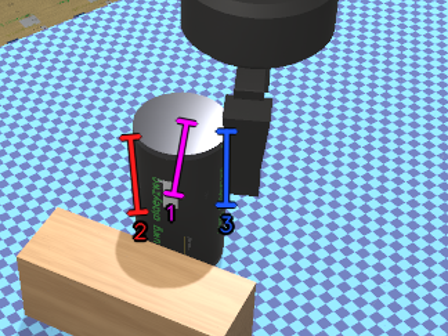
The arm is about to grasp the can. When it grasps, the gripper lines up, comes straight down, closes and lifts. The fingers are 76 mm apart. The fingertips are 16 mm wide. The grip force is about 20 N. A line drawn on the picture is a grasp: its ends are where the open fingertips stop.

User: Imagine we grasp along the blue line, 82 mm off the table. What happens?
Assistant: It slips out as the fingers close.
